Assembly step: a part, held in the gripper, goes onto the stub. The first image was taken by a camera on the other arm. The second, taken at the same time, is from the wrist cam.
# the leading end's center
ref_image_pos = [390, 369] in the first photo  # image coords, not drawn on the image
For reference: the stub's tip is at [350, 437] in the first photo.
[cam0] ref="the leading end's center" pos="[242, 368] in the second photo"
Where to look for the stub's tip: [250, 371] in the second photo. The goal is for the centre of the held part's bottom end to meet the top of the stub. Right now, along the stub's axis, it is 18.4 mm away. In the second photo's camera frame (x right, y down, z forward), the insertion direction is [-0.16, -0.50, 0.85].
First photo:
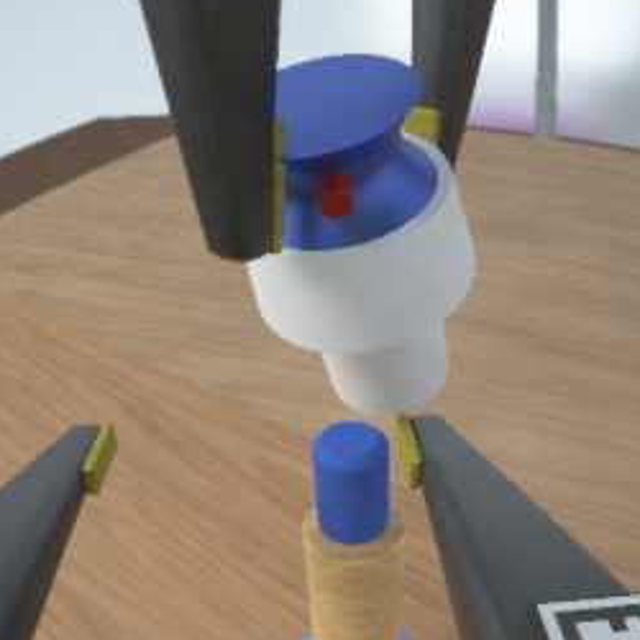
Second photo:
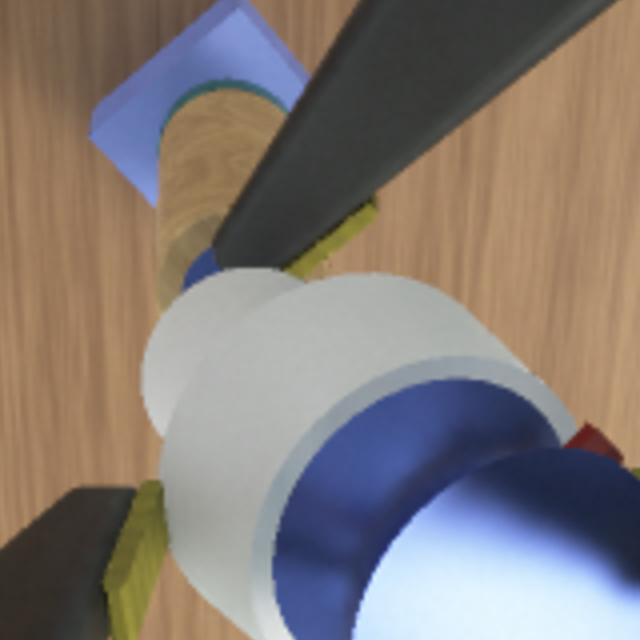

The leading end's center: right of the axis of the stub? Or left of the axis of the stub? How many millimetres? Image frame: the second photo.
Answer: 0.8 mm left
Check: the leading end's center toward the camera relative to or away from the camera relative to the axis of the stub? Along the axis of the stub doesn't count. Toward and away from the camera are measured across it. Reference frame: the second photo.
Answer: toward
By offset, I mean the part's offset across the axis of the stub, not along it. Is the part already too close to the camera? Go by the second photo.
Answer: Yes
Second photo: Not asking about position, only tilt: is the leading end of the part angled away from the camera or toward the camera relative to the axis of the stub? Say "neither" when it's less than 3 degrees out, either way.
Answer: neither
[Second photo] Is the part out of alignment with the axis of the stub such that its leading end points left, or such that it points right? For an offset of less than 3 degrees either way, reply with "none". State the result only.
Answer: left
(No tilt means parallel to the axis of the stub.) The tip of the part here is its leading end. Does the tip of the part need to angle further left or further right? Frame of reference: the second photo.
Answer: Further right
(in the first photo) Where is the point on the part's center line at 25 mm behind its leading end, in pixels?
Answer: [362, 265]
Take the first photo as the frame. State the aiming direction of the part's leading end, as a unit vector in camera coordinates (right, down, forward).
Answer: [0.27, 0.56, 0.79]
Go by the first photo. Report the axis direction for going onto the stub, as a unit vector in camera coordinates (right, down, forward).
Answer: [0.08, 0.79, 0.61]
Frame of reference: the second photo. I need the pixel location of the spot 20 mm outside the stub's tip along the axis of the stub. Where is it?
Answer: [258, 452]
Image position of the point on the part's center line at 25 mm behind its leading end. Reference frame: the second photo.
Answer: [349, 465]
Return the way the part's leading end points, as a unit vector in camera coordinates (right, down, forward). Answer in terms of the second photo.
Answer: [-0.49, -0.41, 0.77]
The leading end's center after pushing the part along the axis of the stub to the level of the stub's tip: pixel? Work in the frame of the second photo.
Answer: [237, 299]
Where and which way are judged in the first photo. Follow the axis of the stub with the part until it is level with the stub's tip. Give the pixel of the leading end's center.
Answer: [390, 450]
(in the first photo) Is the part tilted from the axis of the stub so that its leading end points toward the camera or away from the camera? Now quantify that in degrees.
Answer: 18 degrees away
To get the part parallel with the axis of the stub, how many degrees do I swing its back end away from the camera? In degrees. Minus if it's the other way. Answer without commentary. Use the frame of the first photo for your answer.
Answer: 18
